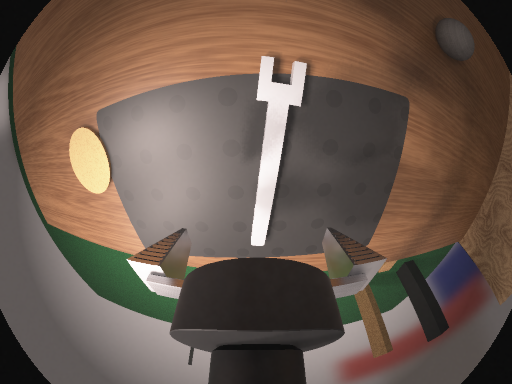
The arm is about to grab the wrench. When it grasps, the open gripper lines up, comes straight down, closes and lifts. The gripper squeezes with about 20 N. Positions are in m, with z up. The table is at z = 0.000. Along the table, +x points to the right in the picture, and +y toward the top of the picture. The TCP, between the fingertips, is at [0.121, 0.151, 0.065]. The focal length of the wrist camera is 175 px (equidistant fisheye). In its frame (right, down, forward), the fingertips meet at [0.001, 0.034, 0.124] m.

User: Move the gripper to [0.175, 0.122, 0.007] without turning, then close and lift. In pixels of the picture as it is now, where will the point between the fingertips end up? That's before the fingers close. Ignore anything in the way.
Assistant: [305, 218]

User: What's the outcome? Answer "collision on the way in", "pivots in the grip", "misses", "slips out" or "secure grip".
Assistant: collision on the way in
